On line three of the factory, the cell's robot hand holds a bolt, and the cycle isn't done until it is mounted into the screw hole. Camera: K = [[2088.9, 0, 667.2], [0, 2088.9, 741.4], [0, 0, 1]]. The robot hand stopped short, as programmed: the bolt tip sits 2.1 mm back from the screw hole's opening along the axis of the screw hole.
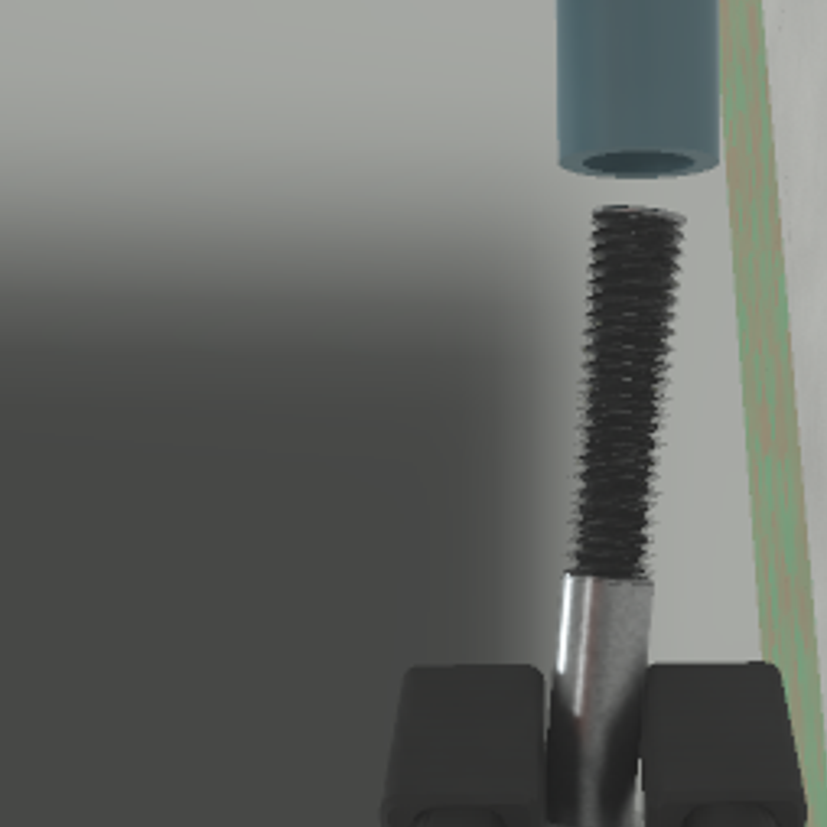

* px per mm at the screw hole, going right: 17.2
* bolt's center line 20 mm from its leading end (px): (610, 544)
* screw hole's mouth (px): (639, 163)
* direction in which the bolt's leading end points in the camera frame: [0.09, -0.99, -0.12]
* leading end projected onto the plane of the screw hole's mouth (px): (639, 178)
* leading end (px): (639, 212)
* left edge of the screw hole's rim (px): (582, 163)
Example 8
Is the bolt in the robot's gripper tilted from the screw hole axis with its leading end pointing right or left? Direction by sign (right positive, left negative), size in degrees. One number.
6
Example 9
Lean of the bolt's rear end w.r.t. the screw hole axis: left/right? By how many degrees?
6° left
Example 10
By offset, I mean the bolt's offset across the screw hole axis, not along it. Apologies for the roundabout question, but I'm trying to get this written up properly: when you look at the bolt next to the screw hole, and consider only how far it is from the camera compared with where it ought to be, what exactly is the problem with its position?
It's too far from the camera
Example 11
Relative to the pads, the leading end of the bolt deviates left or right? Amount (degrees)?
6° right
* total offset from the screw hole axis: 4.5 mm
